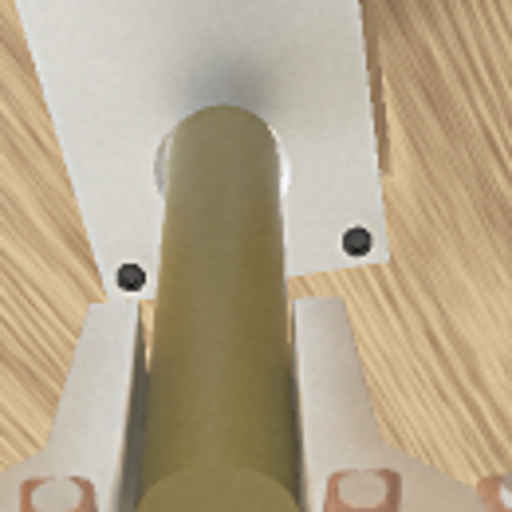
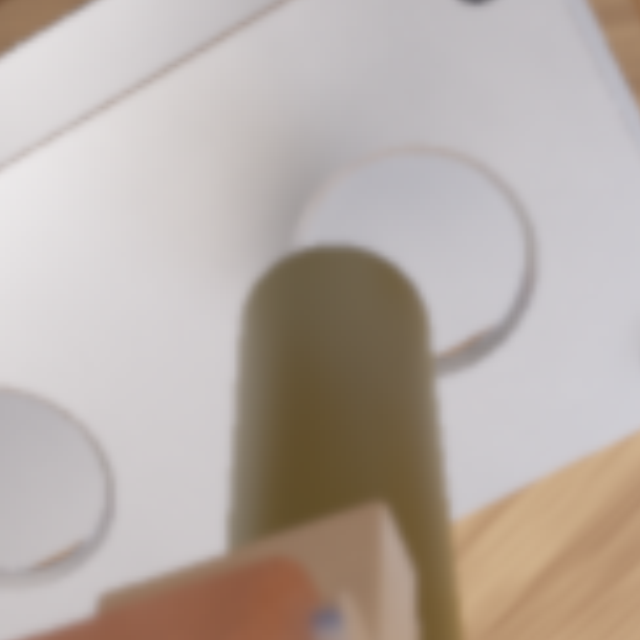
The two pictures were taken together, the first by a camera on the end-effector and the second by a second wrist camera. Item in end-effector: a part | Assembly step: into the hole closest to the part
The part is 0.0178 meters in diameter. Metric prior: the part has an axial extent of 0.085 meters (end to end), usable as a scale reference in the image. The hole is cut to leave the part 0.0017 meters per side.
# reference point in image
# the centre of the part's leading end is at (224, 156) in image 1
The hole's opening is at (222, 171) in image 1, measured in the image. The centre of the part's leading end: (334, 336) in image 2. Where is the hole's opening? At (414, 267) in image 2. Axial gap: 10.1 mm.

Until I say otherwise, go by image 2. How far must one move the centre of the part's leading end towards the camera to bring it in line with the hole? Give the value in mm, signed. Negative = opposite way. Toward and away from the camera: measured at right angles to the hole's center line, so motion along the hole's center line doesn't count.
+1.7

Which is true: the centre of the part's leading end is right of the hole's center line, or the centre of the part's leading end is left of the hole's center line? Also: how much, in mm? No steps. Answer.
left, 7.8 mm

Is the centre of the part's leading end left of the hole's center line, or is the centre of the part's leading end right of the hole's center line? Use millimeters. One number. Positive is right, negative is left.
-7.8
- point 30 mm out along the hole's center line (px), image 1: (220, 264)
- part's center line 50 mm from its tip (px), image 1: (221, 336)
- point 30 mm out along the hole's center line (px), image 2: (429, 416)
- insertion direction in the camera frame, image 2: [-0.04, -0.63, 0.77]
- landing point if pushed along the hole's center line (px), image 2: (333, 289)
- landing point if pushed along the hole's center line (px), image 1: (224, 128)
